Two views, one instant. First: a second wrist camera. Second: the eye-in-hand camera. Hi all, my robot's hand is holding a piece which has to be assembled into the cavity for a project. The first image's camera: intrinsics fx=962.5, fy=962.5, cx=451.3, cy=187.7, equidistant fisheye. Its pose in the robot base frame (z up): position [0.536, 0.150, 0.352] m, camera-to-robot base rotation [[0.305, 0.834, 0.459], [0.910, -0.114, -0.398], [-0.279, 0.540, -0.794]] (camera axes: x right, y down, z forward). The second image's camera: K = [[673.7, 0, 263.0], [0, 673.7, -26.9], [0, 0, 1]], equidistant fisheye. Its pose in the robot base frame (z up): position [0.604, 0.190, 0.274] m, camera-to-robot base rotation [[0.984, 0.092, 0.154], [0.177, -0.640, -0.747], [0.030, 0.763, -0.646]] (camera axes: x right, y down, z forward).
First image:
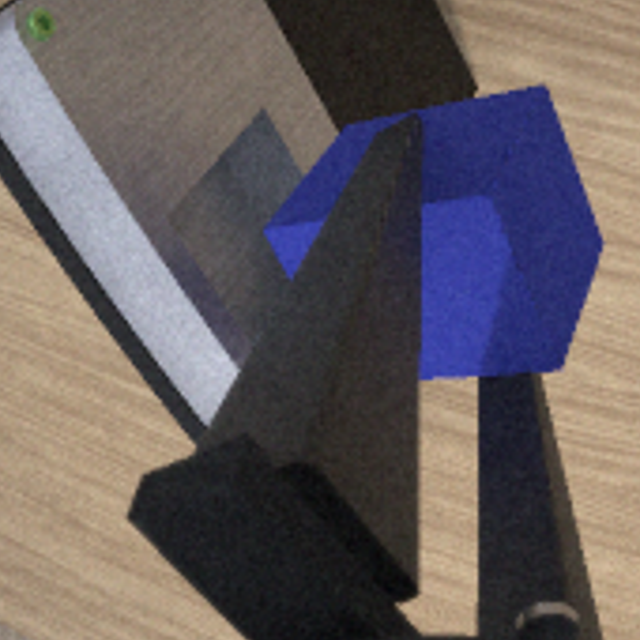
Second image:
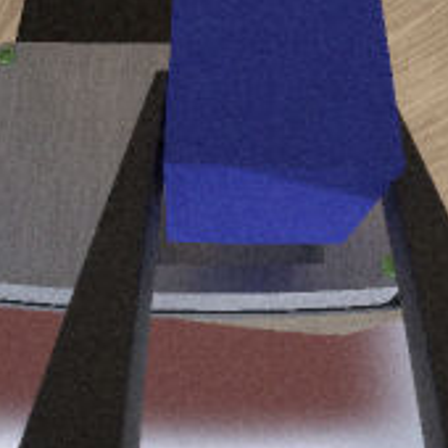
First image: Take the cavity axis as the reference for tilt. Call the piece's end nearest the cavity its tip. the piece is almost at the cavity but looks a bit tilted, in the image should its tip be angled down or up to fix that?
its tip should be angled down.
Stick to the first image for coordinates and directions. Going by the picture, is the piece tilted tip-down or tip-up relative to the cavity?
tip-up
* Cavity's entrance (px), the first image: [270, 241]
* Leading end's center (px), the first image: [345, 251]
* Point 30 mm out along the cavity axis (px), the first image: [386, 211]
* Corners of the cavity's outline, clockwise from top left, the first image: [263, 107], [354, 260], [280, 385], [166, 217]
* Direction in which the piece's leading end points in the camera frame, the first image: [-0.88, 0.14, 0.46]
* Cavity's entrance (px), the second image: [232, 183]
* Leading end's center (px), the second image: [254, 163]
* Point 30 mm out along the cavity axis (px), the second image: [231, 129]
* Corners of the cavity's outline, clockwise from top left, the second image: [150, 107], [312, 107], [324, 263], [141, 264]
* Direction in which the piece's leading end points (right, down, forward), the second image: [-0.12, 0.61, 0.78]
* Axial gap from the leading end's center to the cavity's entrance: 18 mm
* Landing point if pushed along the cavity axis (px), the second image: [252, 193]
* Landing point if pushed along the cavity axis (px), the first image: [277, 268]
